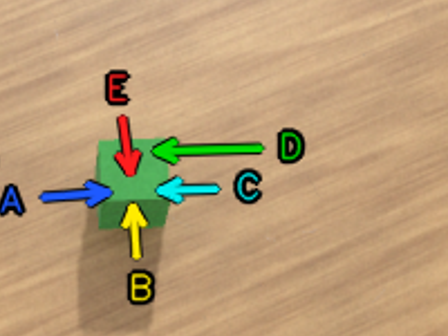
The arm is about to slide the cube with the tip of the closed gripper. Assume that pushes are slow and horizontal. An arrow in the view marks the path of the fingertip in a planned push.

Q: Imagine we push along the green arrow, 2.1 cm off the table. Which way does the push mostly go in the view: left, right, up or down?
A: left

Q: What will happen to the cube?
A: It slides, and turns counterclockwise by about 25° (seen from above).
